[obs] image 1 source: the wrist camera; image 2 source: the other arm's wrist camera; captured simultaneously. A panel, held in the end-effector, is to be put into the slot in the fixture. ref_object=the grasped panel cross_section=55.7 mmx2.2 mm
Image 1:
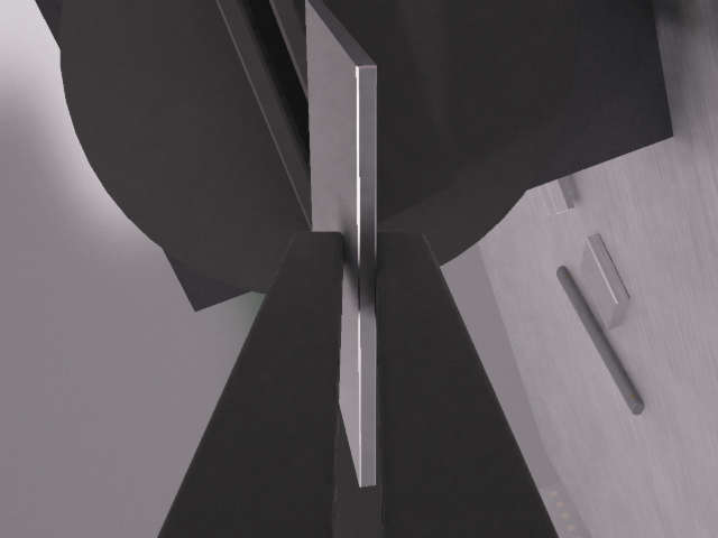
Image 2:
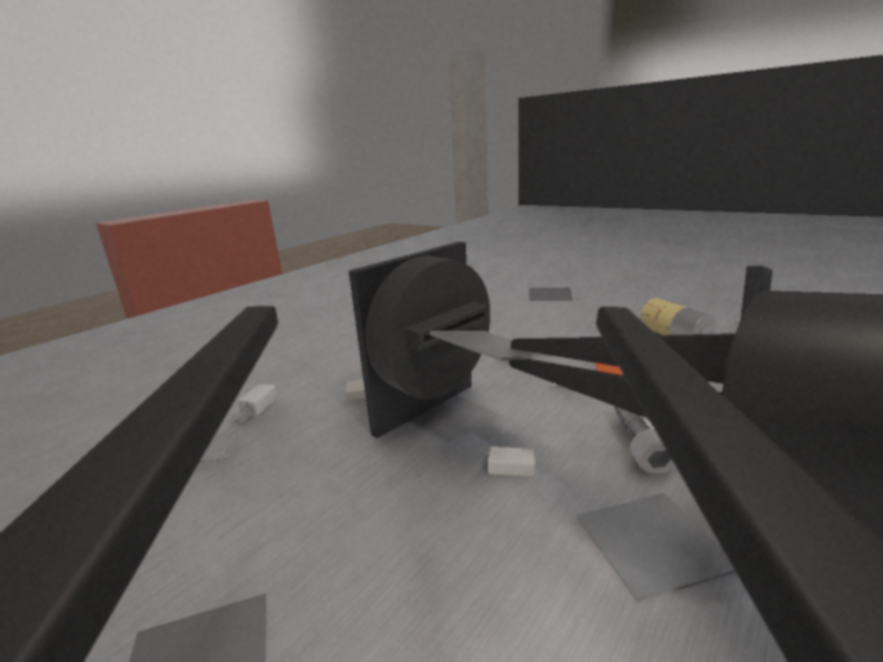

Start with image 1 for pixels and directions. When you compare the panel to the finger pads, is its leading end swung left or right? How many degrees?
Left, 9°

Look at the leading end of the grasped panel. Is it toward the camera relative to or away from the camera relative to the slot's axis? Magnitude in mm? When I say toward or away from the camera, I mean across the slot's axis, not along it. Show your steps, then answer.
Image 1: leading end at (316, 161), slot at (299, 114)
Image 2: leading end at (459, 332), slot at (456, 326)
Let g be the gap along the axis, d the offset away from image 1's camera, and s the offset to the right in image 1
s ≈ 0.9 mm
In image 1 it looks 8.5 mm out along the axis: 0.3 g + 0.95 d - 0.01 s = 8.5
In image 2 it looks 3.1 mm out along the axis: 0.75 g - 0.61 d + 0.25 s = 3.1
Solving: g = 8.8 mm, d = 6.2 mm
Answer: Away, 6.2 mm

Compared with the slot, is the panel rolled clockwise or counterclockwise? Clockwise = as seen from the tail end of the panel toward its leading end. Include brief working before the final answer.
Across its leading end, its midline runs from (310, 162) to (322, 161)
Matched to the slot, that would run from (310, 164) to (322, 159)
So it's rolled about 19° clockwise
Answer: Clockwise

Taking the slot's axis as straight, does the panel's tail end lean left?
No

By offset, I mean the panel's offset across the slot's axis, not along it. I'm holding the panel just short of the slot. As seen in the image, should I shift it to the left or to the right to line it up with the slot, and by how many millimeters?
To the left, 0.9 mm

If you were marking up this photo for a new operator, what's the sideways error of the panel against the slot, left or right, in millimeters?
Right, 0.9 mm

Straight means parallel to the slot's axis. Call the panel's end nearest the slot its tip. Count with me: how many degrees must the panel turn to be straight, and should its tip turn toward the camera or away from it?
2 degrees, toward the camera.
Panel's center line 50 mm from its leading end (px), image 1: (361, 285)
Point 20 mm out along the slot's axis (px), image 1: (308, 151)
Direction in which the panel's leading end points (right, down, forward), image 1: [-0.16, -0.42, 0.90]
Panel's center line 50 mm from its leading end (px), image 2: (522, 355)
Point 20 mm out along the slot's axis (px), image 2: (478, 333)
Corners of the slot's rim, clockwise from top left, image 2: (424, 336), (484, 311), (484, 317), (424, 343)
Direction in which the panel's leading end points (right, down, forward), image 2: [-0.71, -0.25, 0.66]
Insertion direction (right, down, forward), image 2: [-0.69, -0.23, 0.69]
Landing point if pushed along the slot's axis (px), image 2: (449, 329)
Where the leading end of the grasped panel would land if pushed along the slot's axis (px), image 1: (312, 145)

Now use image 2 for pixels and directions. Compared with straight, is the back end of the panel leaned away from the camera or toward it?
Away from the camera

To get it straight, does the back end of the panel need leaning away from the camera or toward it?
Toward the camera
